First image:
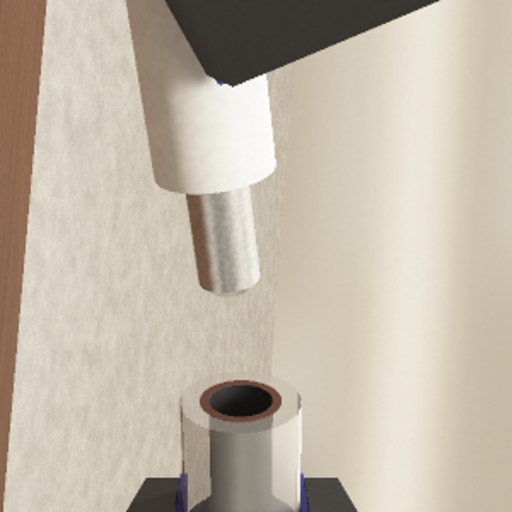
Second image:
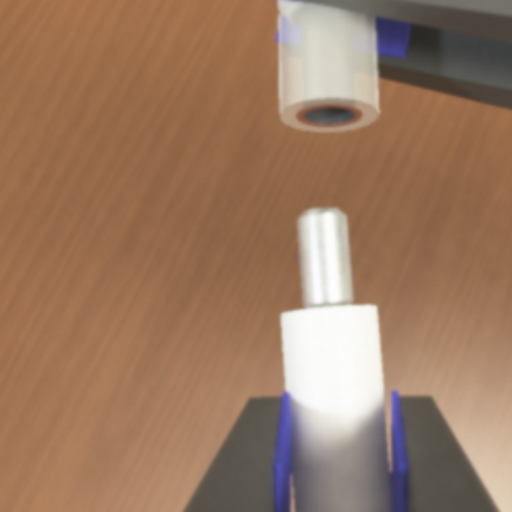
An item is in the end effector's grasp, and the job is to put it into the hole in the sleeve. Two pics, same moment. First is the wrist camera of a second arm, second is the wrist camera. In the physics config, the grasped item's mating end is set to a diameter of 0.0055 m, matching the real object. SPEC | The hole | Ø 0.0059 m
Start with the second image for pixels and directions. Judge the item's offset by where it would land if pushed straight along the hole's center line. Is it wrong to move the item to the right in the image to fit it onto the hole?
No
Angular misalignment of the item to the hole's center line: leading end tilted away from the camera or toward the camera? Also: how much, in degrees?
Toward, 6°
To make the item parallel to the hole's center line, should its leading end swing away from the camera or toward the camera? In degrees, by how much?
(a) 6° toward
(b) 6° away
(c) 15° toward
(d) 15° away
b
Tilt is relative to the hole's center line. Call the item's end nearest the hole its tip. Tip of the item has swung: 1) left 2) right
1
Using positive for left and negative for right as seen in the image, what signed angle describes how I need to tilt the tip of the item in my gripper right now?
-3°
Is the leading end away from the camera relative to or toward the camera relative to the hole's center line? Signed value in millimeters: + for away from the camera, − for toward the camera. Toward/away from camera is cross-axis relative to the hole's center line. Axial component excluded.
0.9
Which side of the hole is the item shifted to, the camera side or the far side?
The far side, 0.9 mm.
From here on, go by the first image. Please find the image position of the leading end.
[230, 286]
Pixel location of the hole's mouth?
[240, 400]
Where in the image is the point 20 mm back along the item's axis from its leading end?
[200, 66]
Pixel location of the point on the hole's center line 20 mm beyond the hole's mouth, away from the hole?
[239, 193]
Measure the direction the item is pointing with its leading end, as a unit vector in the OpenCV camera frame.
[0.12, 0.91, 0.41]
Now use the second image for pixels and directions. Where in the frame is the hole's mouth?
[329, 115]
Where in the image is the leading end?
[321, 210]
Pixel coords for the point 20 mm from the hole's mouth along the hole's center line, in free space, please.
[334, 291]
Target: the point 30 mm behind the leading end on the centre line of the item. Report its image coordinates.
[342, 492]
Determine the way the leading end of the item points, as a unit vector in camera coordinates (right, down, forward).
[-0.08, -0.98, 0.18]
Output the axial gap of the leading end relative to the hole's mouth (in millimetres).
10.8 mm
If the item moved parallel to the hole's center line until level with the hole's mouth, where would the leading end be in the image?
[319, 118]
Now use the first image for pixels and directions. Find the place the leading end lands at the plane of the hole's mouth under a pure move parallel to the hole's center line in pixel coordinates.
[231, 394]
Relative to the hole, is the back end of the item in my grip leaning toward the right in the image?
No
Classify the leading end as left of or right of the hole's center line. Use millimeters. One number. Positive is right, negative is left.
-0.8
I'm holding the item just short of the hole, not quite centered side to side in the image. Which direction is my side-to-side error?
Leftward.
